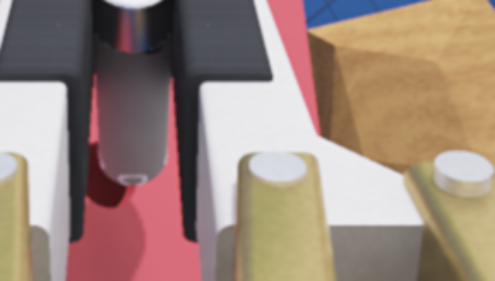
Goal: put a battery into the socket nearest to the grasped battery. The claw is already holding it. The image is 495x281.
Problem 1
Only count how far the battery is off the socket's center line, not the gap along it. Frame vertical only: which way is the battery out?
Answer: Toward the top
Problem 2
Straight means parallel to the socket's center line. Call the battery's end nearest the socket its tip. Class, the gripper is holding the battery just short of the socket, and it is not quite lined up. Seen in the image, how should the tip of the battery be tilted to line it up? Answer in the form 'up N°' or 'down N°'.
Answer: up 26°
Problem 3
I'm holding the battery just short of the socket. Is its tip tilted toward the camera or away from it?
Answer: Away from the camera.
